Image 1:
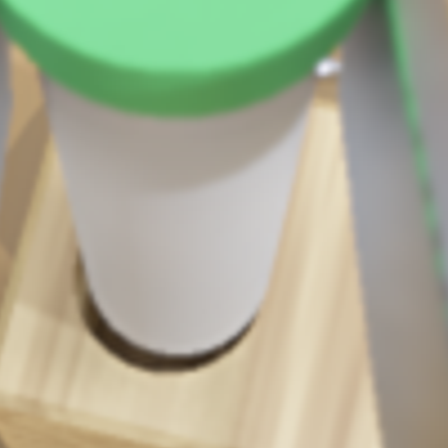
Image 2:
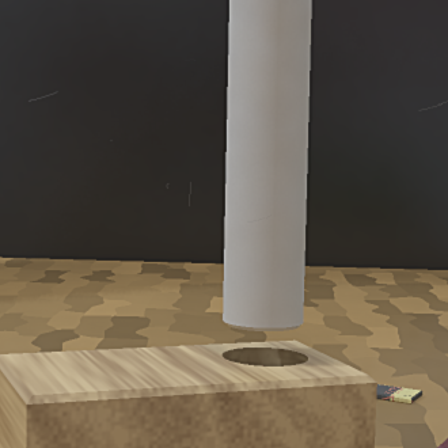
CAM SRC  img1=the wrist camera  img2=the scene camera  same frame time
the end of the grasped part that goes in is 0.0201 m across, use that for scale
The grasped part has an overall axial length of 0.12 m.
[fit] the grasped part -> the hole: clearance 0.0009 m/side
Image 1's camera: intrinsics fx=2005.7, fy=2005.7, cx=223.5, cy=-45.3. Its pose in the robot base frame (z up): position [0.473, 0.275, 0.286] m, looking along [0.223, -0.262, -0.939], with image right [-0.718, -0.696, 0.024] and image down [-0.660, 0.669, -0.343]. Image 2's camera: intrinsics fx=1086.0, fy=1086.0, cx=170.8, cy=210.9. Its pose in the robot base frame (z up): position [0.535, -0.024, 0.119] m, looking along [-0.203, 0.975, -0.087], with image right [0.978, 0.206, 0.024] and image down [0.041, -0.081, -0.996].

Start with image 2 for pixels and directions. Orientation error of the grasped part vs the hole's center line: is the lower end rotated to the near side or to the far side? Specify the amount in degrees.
near side, 1°
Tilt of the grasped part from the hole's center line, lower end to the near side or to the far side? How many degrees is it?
near side, 1°
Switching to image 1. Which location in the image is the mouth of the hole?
(169, 278)
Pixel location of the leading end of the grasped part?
(178, 263)
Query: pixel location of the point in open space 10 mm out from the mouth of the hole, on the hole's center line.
(169, 260)
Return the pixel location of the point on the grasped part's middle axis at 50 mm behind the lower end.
(178, 158)
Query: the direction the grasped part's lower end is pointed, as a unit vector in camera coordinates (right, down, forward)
[-0.02, 0.33, 0.94]
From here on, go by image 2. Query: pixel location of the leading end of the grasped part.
(262, 324)
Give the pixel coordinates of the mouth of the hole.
(265, 356)
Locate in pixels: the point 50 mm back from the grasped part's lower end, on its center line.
(267, 124)
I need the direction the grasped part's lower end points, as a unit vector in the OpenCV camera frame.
[-0.02, 1.00, 0.07]
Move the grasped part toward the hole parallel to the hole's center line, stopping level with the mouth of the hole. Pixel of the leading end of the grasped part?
(261, 357)
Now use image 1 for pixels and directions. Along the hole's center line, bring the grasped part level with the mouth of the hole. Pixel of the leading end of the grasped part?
(178, 277)
